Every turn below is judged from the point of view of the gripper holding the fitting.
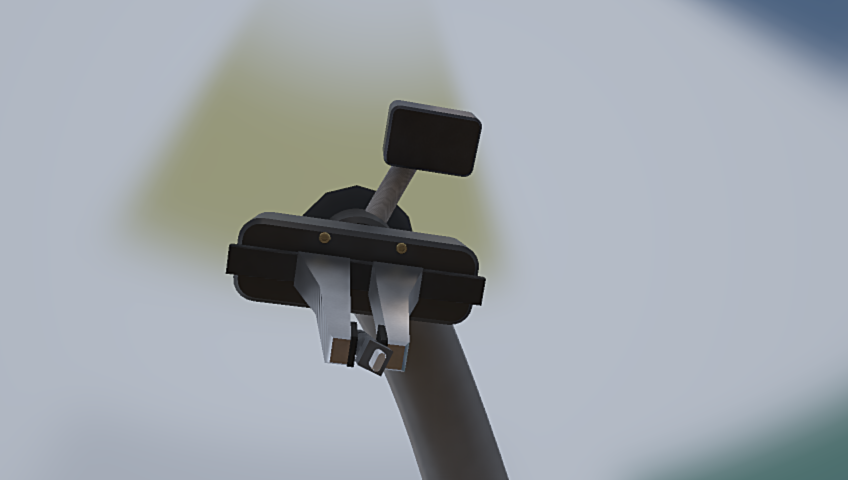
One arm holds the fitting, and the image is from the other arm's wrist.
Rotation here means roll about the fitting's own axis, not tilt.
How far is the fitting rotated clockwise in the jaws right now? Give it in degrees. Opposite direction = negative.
-20
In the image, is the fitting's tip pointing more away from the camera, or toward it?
Toward
